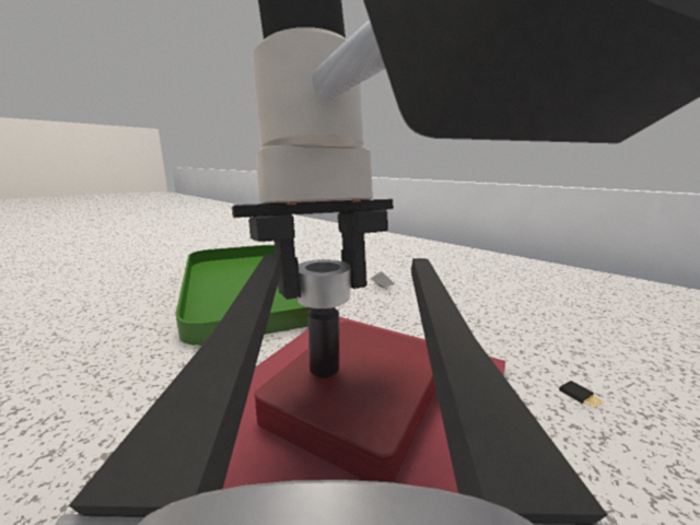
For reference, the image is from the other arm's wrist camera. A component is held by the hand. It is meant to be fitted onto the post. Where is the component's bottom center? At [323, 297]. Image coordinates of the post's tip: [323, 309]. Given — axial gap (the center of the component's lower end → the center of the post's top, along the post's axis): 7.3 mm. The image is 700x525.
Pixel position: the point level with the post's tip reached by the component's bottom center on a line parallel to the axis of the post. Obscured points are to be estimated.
[323, 309]
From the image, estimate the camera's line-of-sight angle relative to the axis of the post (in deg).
65°
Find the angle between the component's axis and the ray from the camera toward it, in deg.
67°
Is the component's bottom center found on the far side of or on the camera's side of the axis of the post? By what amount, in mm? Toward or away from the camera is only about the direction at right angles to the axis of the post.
far side, 0.2 mm
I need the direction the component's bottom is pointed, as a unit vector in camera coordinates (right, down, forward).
[-0.01, 0.96, 0.29]
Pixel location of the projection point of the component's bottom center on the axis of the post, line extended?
[323, 297]
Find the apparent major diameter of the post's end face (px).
25 px
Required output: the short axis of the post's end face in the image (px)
11 px
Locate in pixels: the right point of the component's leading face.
[350, 296]
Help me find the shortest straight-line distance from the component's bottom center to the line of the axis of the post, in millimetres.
0.2 mm
